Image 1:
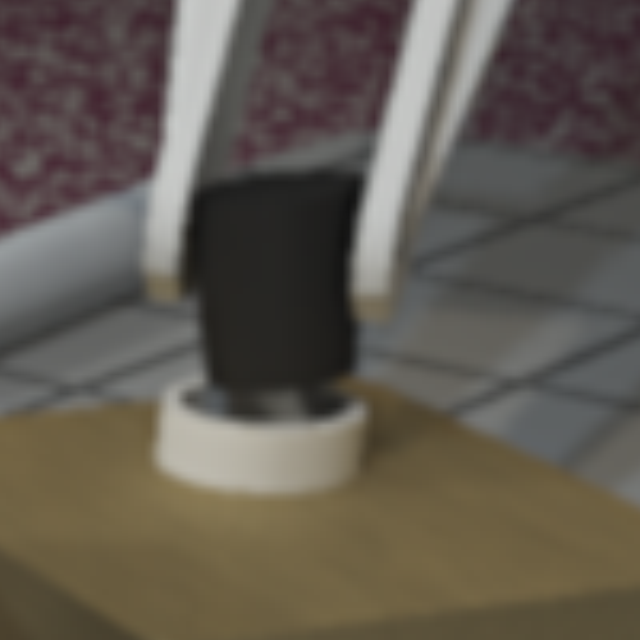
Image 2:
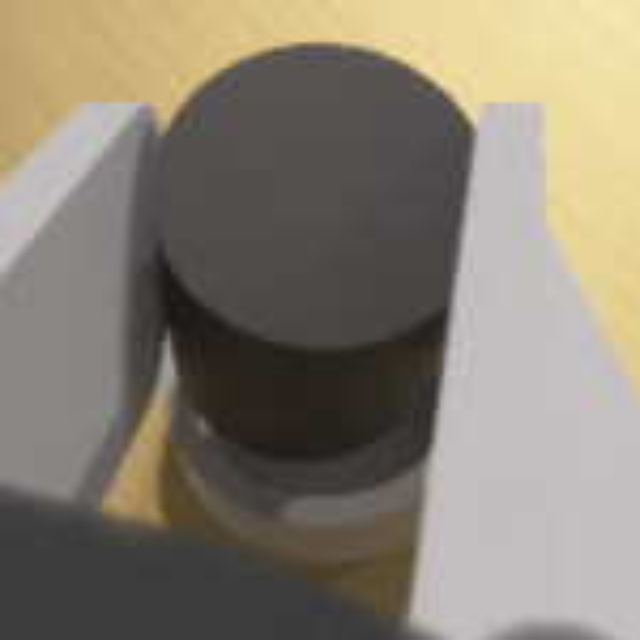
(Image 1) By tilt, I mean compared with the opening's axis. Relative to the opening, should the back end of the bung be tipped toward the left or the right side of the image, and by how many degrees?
Toward the right side, 9 degrees

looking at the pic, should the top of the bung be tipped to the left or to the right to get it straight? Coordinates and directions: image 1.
right

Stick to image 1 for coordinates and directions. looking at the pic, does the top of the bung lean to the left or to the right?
left

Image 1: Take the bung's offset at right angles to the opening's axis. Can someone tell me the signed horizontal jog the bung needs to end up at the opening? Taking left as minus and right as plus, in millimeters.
-1.8 mm

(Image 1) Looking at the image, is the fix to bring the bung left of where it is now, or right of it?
The fix is to bring it left.
